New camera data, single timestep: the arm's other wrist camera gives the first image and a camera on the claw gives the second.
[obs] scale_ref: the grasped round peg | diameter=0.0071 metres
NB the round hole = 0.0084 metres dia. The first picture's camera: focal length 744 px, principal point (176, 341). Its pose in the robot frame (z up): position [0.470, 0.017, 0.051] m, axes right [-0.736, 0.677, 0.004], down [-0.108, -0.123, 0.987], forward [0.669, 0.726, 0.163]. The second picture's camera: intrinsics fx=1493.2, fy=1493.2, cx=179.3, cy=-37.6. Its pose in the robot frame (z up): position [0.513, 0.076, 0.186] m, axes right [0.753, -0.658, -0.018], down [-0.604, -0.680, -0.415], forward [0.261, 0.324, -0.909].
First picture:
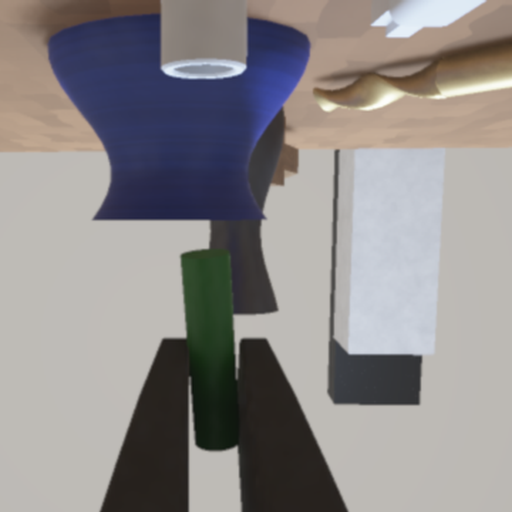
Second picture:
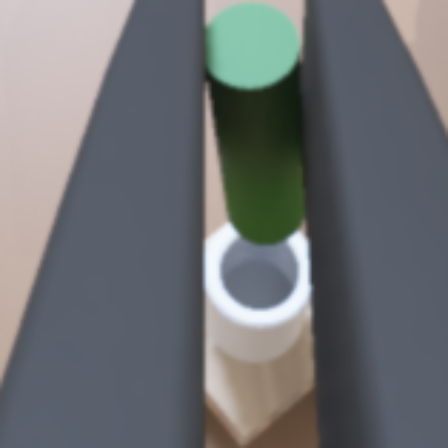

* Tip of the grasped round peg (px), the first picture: (204, 253)
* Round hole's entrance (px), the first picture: (203, 71)
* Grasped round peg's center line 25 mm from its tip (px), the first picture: (215, 414)
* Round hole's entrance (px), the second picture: (259, 270)
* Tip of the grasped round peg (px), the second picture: (266, 208)
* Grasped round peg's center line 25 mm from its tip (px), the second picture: (253, 74)
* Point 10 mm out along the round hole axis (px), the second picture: (263, 247)
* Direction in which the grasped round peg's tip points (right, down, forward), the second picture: [0.09, 0.54, 0.84]
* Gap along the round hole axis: 25.0 mm
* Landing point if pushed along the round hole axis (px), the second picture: (257, 272)
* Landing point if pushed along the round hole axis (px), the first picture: (205, 70)
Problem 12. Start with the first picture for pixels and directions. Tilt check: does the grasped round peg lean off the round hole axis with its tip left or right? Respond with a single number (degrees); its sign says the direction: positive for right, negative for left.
-4.0
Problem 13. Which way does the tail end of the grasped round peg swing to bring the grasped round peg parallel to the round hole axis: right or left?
Left
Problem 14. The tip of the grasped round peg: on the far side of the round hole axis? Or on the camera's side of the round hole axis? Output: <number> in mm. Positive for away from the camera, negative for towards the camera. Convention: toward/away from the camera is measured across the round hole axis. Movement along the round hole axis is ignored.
-0.2
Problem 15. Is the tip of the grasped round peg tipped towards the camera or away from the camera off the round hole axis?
Towards
